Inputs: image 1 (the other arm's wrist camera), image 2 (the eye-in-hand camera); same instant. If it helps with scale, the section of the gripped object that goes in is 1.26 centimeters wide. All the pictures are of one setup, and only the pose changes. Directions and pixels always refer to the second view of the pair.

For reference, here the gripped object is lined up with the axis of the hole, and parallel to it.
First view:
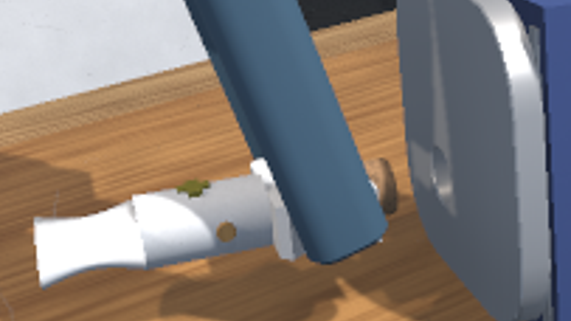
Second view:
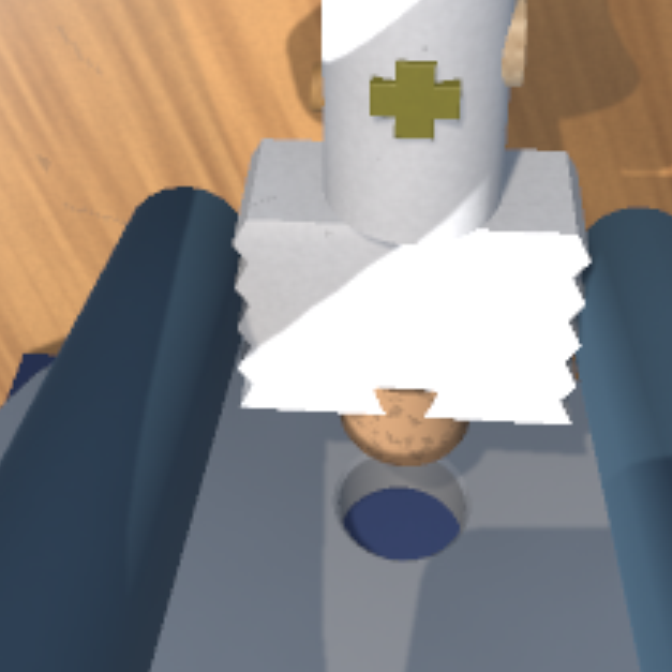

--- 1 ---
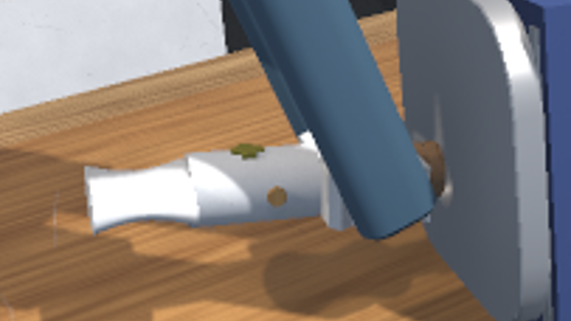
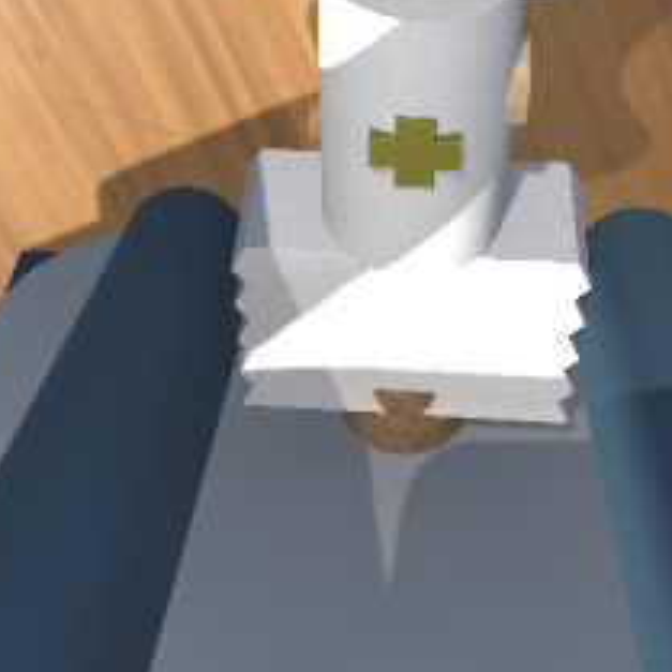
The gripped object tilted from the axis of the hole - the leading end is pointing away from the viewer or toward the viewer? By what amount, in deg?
6 degrees away
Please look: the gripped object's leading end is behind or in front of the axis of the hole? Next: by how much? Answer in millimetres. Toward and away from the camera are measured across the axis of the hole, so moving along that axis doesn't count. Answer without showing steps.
1.7 mm in front

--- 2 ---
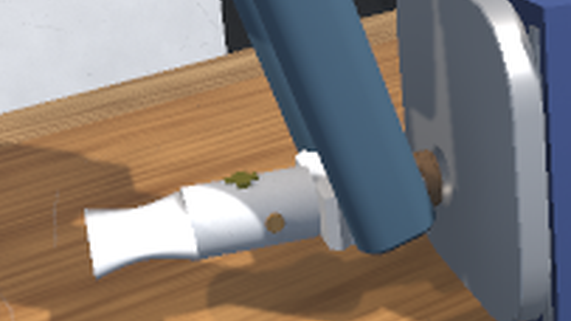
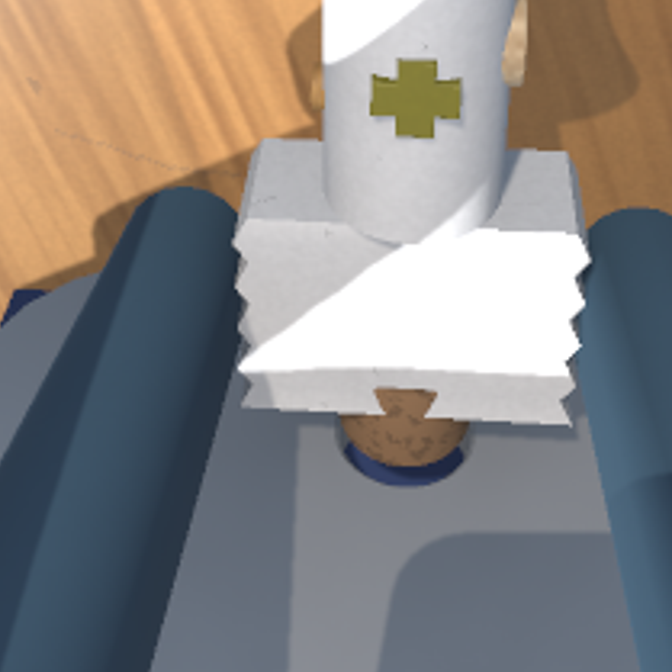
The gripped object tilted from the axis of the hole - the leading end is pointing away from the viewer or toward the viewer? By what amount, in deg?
0 degrees
